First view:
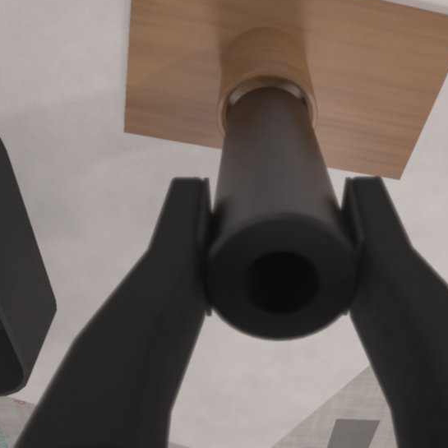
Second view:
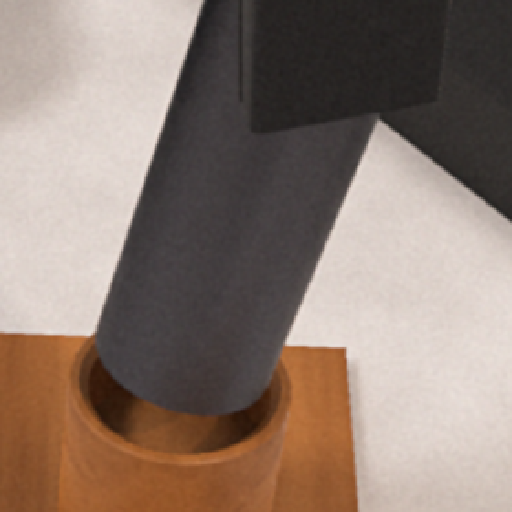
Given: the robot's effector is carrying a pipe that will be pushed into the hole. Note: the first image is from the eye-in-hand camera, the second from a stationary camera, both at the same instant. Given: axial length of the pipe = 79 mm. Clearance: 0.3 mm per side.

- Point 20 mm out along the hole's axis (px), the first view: (268, 151)
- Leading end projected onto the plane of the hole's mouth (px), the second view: (178, 383)

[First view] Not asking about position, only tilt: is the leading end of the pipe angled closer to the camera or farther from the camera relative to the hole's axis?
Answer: Farther

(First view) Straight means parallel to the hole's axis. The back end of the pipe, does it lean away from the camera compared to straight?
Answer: No
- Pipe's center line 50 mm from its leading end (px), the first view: (274, 202)
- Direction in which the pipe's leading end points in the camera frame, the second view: [-0.14, 0.66, 0.74]
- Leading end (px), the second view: (183, 351)
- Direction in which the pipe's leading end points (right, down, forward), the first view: [-0.01, -0.44, 0.90]
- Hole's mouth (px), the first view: (267, 118)
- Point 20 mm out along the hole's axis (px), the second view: (193, 279)
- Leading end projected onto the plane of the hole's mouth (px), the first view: (267, 118)

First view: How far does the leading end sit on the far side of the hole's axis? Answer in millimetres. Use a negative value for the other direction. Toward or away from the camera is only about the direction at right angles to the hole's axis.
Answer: 0
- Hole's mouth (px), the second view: (179, 382)
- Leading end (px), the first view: (268, 128)
